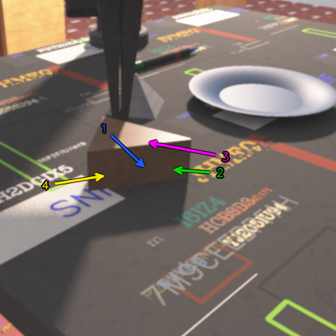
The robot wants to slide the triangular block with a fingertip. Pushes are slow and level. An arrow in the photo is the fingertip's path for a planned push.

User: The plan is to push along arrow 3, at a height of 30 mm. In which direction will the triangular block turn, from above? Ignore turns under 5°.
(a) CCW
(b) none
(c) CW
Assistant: a
